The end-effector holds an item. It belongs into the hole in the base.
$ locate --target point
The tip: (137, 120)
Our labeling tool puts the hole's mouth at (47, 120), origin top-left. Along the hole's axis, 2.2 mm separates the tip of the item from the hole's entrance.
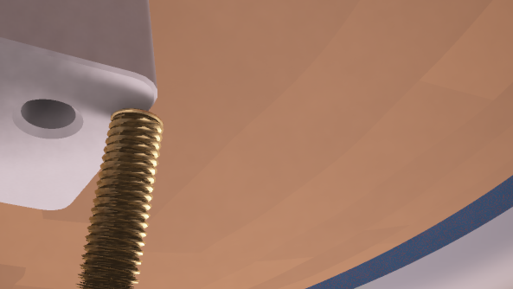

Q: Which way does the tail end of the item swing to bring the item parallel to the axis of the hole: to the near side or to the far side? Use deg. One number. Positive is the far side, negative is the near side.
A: -8.2
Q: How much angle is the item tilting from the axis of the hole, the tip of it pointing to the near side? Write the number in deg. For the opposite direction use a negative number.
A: 8.2
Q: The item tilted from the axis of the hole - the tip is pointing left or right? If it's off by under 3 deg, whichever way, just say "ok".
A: right
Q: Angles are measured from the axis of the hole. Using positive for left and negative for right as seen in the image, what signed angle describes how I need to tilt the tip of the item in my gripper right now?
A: 10.9°
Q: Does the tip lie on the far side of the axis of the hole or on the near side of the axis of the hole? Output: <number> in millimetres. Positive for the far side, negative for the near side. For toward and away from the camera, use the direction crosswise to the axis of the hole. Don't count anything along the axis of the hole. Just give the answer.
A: -4.2
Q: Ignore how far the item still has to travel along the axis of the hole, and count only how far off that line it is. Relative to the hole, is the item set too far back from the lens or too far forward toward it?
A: Too far forward toward the lens, 4.2 mm.
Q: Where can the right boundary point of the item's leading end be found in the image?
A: (163, 125)
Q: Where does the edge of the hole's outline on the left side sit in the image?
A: (20, 119)
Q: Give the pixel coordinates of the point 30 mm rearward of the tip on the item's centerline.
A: (106, 285)
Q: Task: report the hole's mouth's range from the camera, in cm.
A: 8.3 cm
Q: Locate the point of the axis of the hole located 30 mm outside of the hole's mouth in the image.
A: (36, 275)
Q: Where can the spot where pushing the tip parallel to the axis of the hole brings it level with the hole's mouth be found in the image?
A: (137, 110)
